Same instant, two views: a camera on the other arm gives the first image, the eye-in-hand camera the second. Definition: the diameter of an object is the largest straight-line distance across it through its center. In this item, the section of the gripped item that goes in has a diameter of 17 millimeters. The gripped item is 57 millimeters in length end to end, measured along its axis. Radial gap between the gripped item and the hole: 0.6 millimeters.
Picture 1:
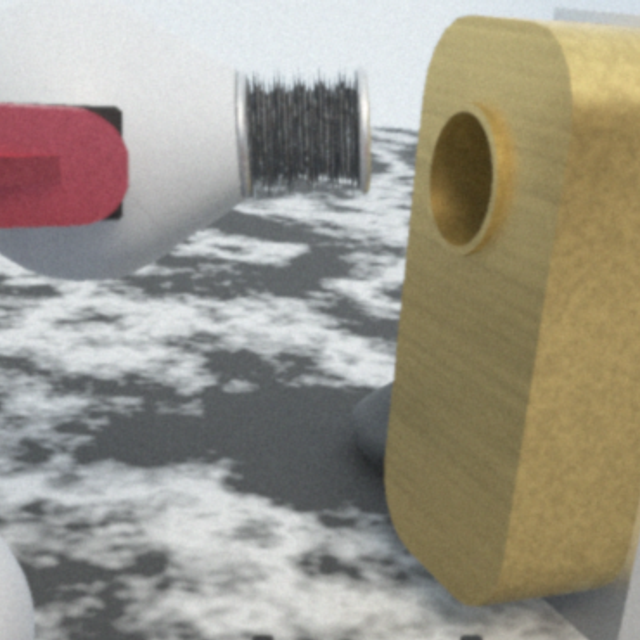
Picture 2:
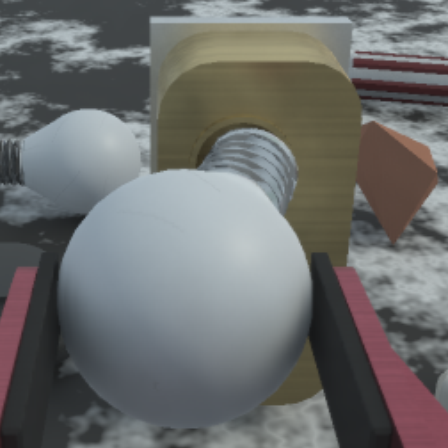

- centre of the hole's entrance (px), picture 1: (459, 180)
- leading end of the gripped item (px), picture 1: (367, 130)
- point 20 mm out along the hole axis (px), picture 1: (327, 178)
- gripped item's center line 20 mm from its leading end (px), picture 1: (217, 136)
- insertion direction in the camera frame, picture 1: [0.93, -0.10, 0.37]
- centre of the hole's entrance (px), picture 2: (241, 165)
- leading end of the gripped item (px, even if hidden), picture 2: (253, 167)
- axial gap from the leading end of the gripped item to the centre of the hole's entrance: 15 mm
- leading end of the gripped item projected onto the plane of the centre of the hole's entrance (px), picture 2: (245, 135)
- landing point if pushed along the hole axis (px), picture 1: (467, 133)
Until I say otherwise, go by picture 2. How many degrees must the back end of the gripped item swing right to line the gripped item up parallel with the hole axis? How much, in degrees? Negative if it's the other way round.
22
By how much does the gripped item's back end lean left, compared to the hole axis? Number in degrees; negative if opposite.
22
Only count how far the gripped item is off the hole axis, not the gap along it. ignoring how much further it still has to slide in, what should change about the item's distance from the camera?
make it farther
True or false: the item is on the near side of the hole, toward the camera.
True
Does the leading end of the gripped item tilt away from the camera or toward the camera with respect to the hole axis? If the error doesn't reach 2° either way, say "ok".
ok
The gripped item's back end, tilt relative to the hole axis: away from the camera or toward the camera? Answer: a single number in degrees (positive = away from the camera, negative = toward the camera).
1
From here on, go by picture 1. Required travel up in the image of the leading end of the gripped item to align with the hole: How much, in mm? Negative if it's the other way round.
-6
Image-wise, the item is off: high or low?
High
